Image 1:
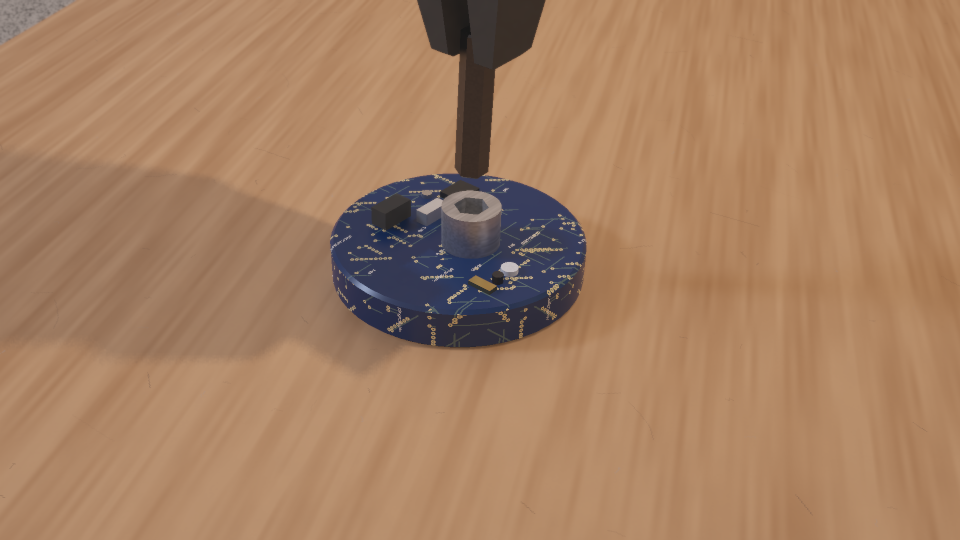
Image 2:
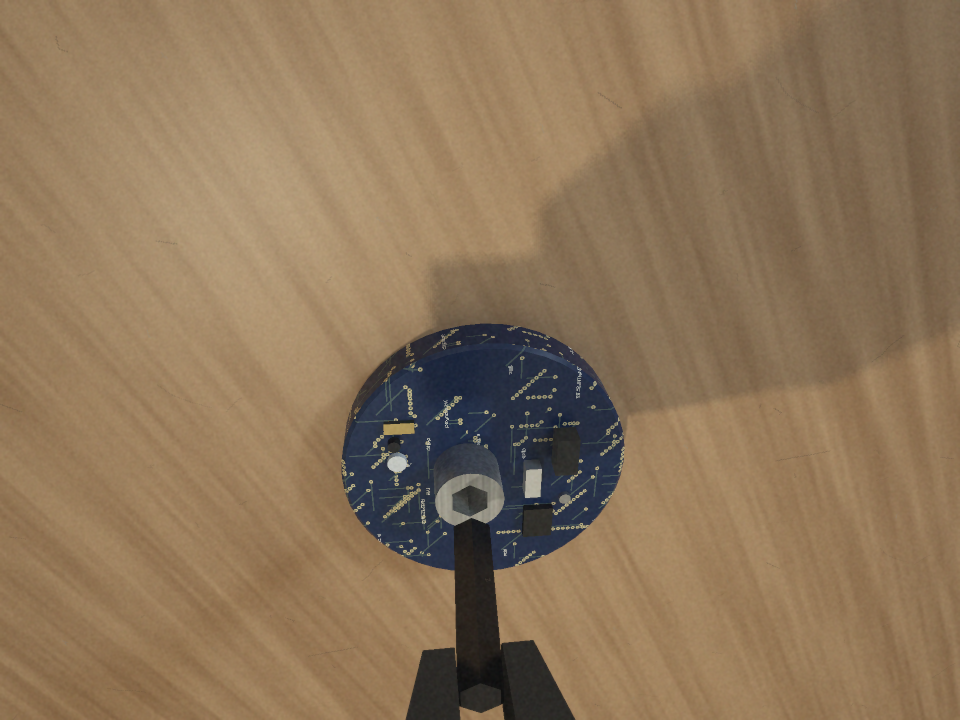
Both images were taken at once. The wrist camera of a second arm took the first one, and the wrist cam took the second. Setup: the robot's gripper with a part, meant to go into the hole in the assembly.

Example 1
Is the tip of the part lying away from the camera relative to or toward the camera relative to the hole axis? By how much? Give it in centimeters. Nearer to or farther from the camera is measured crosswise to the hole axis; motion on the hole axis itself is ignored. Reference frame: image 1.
0.13 cm toward

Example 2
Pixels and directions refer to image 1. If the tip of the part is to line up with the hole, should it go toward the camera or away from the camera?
Away

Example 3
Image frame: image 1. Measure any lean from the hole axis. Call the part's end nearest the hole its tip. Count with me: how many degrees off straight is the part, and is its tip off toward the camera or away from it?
2.4 degrees, away from the camera.

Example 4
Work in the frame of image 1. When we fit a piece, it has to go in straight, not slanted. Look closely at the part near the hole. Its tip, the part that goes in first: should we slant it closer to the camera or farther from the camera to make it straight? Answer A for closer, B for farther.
A
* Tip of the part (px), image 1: (471, 171)
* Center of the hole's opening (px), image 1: (471, 205)
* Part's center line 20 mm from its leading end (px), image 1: (475, 105)
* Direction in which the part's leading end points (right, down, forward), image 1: [-0.05, 0.80, 0.60]
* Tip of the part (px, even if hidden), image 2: (471, 531)
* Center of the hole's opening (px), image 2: (470, 501)
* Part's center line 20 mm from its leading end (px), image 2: (475, 601)
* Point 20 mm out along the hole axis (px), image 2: (477, 562)
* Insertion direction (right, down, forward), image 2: [-0.10, -0.48, 0.87]
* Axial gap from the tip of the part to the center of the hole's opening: 1.17 cm
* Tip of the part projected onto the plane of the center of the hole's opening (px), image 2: (467, 497)
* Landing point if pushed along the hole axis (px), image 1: (470, 208)
